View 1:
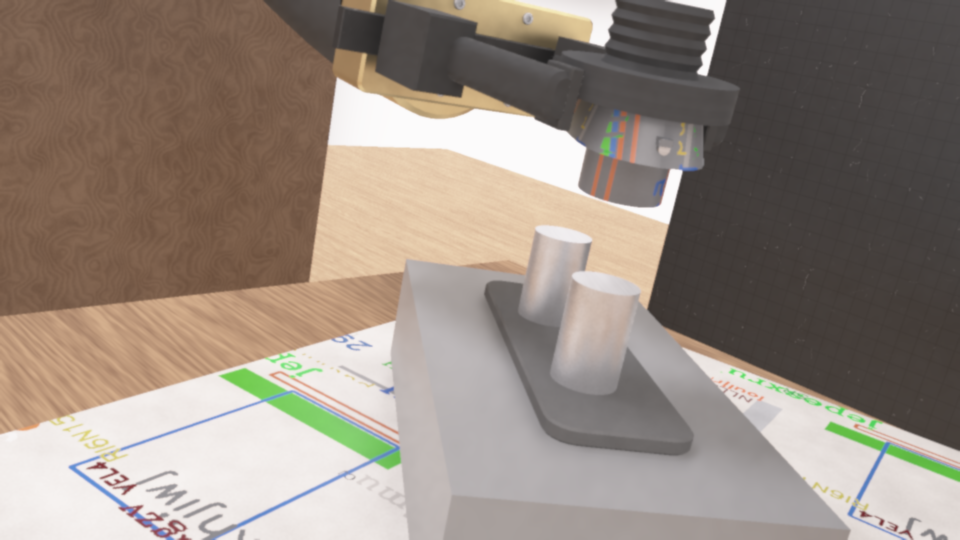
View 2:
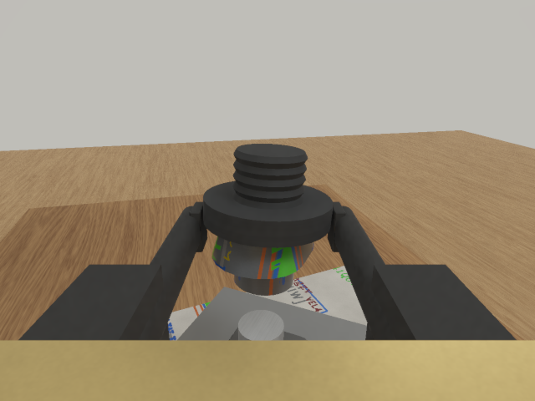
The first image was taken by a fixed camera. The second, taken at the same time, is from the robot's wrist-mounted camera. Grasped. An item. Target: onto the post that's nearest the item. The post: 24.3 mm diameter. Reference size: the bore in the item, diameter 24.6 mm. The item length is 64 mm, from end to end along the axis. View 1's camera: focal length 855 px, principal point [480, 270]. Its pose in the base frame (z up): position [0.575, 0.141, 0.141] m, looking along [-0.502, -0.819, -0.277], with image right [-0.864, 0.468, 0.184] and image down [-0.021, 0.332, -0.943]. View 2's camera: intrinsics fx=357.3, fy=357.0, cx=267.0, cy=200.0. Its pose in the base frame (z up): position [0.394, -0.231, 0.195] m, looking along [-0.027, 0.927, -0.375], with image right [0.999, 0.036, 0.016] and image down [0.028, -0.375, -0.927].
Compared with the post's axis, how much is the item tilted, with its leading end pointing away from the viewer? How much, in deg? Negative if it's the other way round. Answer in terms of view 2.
-3
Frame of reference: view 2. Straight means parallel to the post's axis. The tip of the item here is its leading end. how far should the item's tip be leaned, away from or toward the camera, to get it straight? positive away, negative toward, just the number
+3°
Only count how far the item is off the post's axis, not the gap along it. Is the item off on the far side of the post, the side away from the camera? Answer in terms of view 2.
No
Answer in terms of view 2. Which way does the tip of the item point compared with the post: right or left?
Left
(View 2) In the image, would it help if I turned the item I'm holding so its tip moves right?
Yes
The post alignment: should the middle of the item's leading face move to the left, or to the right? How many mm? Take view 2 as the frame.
Left, 1 mm
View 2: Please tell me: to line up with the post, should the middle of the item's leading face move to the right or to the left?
Left
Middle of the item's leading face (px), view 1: [619, 194]
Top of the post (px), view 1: [606, 283]
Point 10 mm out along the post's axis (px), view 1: [612, 255]
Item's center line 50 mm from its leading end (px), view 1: [655, 45]
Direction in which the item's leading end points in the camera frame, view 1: [-0.18, 0.92, 0.34]
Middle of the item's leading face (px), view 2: [263, 278]
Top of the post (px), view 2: [261, 324]
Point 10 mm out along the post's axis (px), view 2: [261, 309]
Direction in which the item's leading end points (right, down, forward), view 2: [-0.05, 0.94, 0.32]
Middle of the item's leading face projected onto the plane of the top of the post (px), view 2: [262, 328]
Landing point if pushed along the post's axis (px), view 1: [598, 280]
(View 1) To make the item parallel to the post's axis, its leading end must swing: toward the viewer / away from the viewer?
Toward
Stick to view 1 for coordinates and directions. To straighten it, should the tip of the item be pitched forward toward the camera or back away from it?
The tip should be pitched forward toward the camera.
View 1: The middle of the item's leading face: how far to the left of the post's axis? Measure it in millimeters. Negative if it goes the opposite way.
3
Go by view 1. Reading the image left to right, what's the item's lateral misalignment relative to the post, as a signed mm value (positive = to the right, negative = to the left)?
-3 mm
